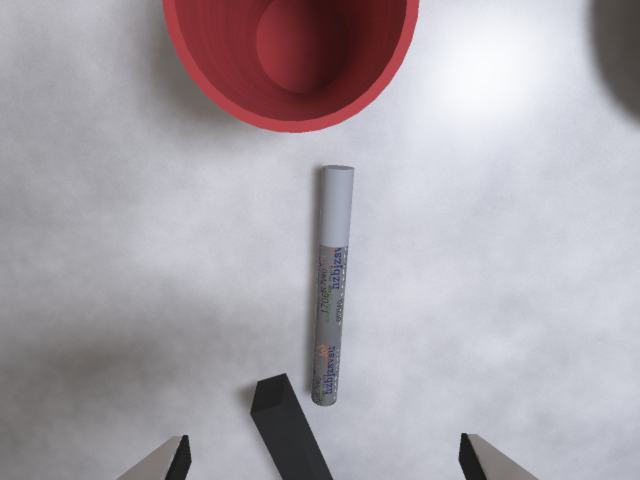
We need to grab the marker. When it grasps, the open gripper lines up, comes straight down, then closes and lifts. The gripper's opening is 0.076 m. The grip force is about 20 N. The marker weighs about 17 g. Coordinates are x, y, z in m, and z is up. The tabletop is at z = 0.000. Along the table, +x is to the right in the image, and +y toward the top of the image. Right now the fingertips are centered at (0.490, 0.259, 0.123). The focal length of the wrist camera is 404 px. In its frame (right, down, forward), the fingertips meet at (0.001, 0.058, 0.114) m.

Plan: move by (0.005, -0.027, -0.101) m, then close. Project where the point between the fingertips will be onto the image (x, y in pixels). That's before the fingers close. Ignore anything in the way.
(332, 337)

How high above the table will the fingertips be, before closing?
0.022 m

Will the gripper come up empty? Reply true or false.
true

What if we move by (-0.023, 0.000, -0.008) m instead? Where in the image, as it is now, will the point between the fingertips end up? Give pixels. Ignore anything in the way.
(248, 426)

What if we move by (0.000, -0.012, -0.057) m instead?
(323, 361)

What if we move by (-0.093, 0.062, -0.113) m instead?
(138, 169)

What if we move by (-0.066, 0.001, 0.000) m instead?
(88, 443)

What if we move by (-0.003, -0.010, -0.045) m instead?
(315, 377)

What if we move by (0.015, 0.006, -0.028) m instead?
(366, 369)

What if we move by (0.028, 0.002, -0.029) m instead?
(403, 376)
